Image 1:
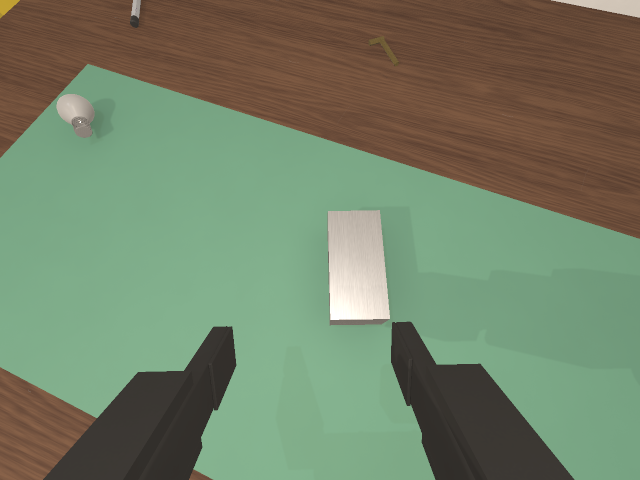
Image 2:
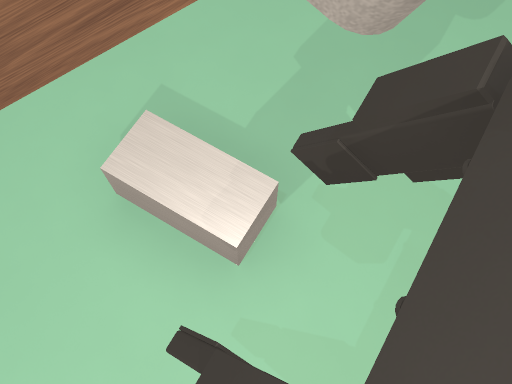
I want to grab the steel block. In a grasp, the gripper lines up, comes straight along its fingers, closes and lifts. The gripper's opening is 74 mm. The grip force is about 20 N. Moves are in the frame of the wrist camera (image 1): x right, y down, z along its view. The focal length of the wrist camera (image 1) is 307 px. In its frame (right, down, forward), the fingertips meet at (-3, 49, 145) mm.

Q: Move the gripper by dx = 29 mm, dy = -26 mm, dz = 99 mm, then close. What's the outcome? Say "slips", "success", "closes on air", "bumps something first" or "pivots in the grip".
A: success
